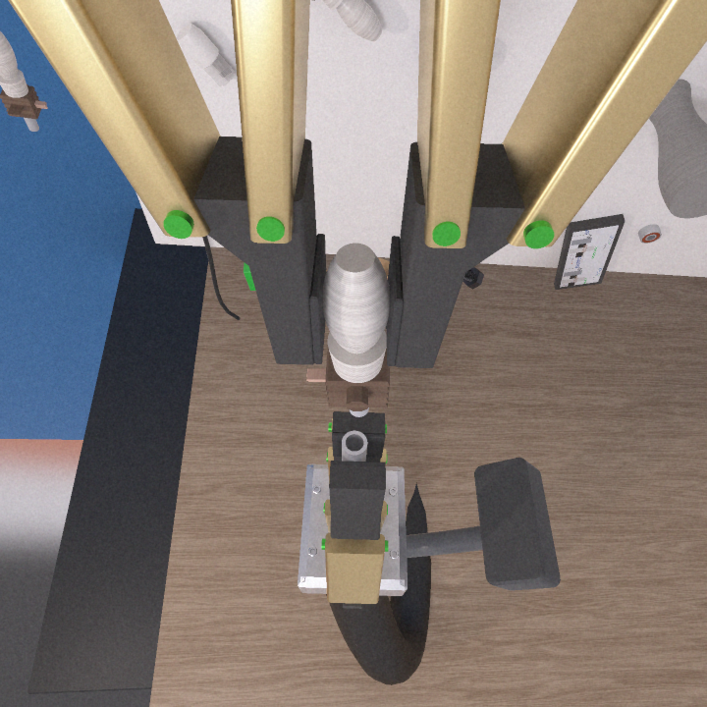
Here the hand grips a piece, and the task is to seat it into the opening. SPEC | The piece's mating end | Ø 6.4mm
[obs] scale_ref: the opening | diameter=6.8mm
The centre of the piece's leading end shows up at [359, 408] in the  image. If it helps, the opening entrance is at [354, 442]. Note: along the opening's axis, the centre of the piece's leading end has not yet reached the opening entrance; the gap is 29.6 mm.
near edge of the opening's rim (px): [354, 451]
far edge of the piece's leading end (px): [359, 399]
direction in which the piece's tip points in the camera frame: [0.02, 0.53, 0.85]
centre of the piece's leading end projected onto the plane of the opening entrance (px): [357, 444]
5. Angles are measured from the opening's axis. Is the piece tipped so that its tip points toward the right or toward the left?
Its tip points toward the right.
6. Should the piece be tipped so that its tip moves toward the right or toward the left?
Its tip should move toward the left.
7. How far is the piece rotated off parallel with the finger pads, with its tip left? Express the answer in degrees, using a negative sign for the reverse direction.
-2
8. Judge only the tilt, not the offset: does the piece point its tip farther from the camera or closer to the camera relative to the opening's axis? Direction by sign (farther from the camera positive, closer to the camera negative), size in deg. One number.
1
